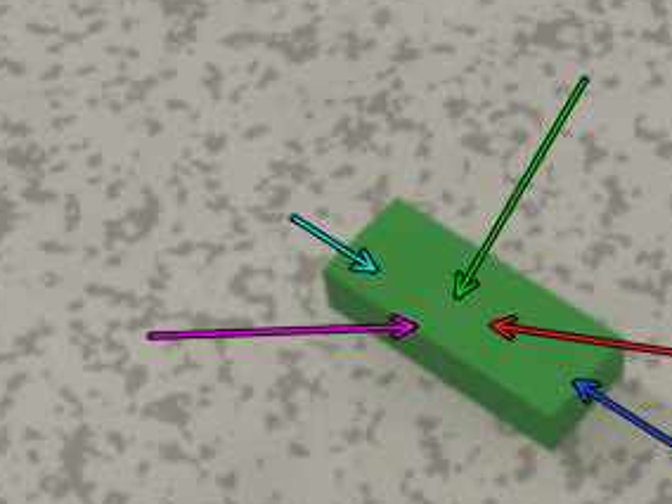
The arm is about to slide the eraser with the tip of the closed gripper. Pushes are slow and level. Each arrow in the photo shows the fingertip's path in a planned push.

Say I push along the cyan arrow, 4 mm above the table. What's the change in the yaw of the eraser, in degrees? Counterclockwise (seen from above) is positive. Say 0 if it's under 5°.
0
